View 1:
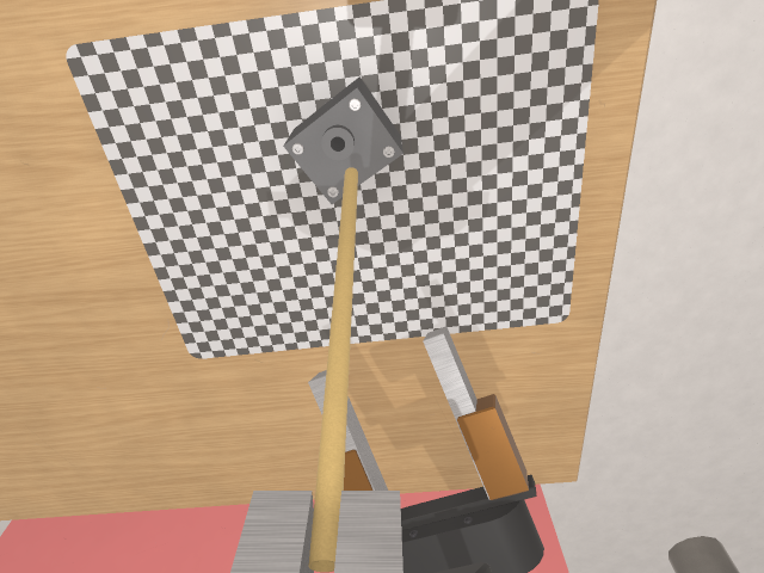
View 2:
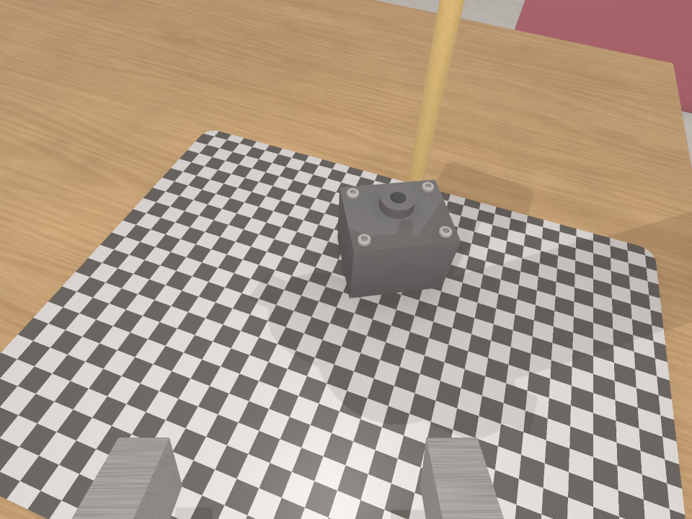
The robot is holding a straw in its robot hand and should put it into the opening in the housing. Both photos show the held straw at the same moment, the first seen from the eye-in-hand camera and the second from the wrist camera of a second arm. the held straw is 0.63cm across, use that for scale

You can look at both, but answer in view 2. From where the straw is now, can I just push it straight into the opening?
Not yet. Swing the straw's back end 9° to the far side, pivoting on its tip. Shift the straw 5.8 mm left and 9.2 mm to the far side. Then push it straight in.
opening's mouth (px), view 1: (337, 144)
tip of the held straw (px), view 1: (351, 173)
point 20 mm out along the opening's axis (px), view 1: (334, 155)
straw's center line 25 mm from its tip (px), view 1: (349, 200)
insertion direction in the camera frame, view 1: [0.00, -0.52, 0.86]
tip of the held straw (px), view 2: (416, 174)
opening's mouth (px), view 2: (398, 197)
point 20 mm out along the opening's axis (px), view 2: (404, 163)
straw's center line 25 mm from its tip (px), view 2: (426, 128)
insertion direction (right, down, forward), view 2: [-0.04, 0.60, 0.80]
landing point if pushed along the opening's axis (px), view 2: (407, 214)
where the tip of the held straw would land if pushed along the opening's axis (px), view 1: (353, 159)
